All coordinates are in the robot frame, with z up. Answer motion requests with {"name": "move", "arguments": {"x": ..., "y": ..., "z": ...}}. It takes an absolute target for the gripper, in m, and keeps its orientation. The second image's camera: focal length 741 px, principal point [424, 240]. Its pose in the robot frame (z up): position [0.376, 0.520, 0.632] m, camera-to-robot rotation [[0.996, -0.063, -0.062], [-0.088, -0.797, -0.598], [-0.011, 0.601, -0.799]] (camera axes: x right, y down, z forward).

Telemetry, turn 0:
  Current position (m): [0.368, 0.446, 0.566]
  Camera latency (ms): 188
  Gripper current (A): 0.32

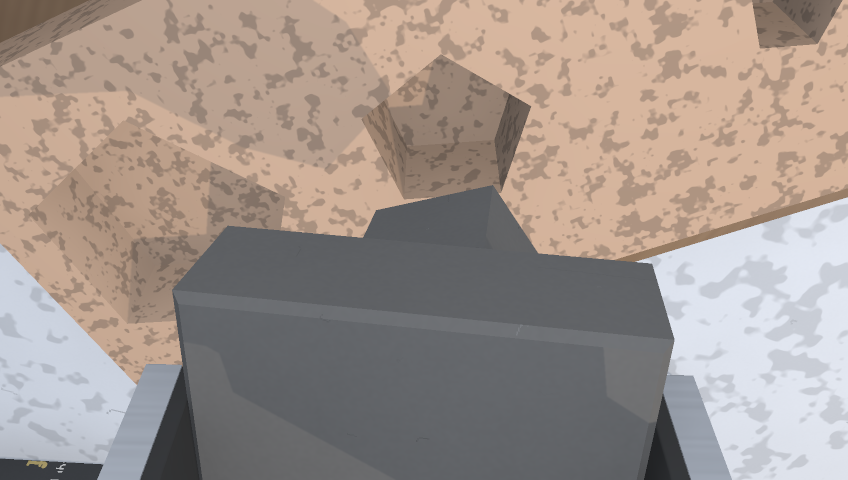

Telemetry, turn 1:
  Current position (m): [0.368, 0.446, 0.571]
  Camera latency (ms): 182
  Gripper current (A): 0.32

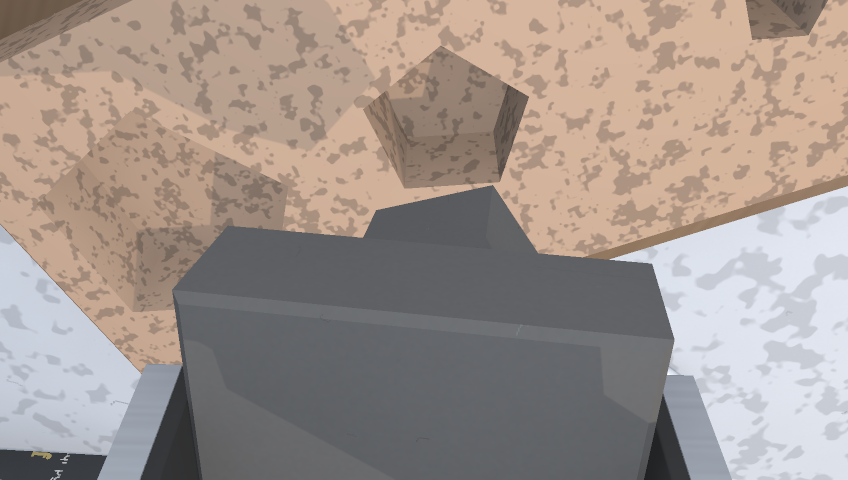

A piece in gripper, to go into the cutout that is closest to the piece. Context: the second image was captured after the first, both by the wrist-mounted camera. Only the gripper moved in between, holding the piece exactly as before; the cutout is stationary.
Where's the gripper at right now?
[0.368, 0.446, 0.571]
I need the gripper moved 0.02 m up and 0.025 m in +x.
{"name": "move", "arguments": {"x": 0.393, "y": 0.446, "z": 0.591}}
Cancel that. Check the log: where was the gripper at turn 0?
[0.368, 0.446, 0.566]
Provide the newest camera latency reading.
182 ms
